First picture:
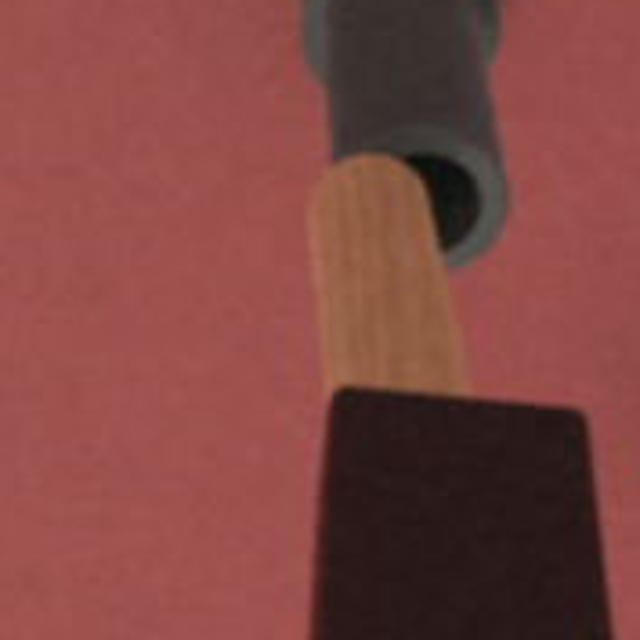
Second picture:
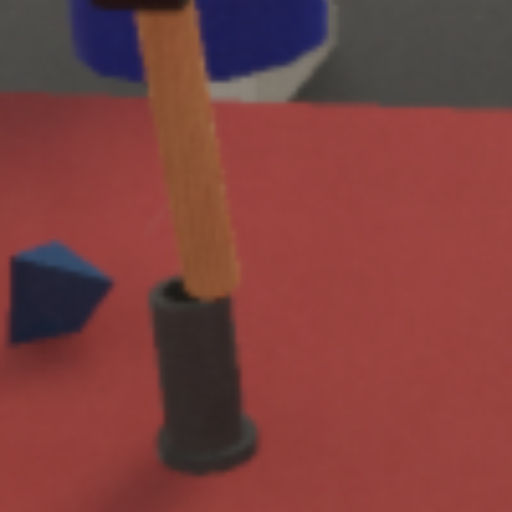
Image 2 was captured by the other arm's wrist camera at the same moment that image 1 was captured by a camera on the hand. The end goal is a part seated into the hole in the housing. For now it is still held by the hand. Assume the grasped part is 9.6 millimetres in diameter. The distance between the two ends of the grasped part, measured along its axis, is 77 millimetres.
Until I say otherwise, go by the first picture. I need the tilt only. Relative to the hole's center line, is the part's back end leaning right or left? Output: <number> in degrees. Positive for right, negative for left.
2
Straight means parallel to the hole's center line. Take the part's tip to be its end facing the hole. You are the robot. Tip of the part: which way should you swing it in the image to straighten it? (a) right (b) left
a
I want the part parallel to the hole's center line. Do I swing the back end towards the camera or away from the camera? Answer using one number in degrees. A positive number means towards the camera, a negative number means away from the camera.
-10
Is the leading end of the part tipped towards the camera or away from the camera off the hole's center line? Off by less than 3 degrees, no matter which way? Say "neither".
Away
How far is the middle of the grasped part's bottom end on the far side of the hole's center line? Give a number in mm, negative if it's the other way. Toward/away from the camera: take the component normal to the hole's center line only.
-1
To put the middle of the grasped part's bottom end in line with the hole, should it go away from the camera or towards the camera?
Away
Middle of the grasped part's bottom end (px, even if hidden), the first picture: (367, 206)
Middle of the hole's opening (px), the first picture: (421, 205)
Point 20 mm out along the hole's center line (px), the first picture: (439, 355)
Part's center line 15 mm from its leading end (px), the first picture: (380, 285)
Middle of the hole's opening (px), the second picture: (189, 289)
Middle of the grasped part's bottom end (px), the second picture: (212, 286)
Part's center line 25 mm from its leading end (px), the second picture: (191, 164)
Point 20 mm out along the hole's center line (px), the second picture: (177, 183)
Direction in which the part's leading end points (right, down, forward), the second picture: [0.09, 0.88, 0.46]
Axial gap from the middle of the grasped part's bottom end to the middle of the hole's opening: 1 mm
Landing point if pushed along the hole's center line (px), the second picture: (213, 290)
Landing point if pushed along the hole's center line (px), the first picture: (367, 200)
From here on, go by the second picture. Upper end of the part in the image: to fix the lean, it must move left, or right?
right
